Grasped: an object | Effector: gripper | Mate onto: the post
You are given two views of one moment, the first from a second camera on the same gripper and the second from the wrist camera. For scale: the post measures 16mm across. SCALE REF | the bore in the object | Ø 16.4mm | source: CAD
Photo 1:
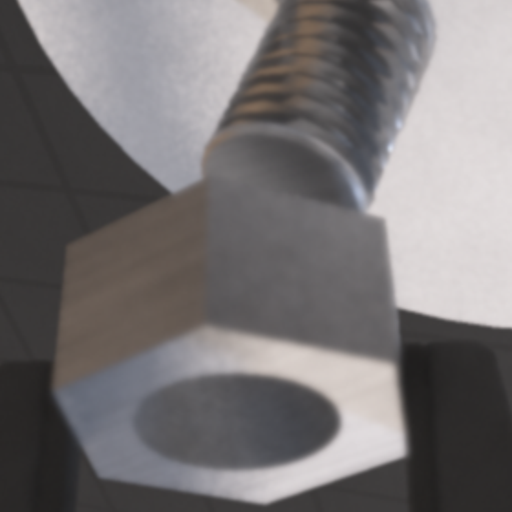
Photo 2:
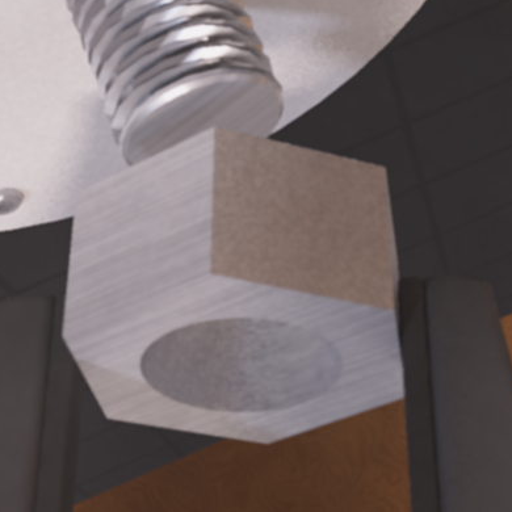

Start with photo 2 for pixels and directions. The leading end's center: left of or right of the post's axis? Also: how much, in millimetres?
0 mm

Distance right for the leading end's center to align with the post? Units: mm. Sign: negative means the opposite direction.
0

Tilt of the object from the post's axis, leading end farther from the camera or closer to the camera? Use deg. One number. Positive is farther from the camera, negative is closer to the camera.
+8

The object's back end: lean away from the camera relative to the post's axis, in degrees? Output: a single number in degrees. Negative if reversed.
-8
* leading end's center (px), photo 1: (239, 279)
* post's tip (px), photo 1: (280, 193)
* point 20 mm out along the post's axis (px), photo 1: (198, 370)
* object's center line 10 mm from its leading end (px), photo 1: (238, 384)
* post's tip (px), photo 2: (205, 131)
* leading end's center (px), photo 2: (243, 226)
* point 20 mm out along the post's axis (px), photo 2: (280, 322)
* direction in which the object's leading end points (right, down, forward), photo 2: [-0.03, -0.81, 0.59]
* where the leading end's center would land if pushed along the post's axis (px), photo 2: (206, 131)
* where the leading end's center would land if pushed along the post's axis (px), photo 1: (280, 192)

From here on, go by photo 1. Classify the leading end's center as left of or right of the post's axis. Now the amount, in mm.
0 mm
